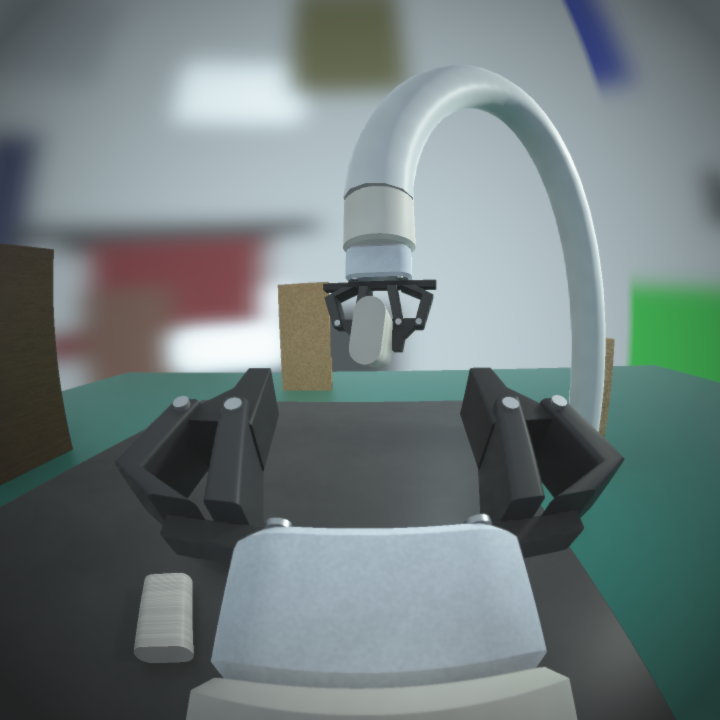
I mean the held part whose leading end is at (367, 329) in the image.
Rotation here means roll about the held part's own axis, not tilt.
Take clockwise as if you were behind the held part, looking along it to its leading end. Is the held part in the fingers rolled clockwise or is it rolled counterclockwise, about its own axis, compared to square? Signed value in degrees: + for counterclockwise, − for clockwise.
+7.3
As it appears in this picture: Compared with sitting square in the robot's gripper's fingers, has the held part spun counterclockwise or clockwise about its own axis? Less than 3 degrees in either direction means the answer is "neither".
Clockwise
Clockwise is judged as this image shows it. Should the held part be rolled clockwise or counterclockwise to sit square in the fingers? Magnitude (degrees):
Counterclockwise, 7.3 degrees
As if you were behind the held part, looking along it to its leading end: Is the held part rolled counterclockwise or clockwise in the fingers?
Counterclockwise
